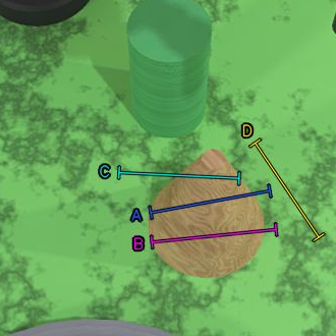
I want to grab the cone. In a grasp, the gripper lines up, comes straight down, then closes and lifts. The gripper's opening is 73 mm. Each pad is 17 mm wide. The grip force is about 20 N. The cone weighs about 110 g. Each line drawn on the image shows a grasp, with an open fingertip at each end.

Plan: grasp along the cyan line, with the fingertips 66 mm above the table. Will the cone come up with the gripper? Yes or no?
Yes
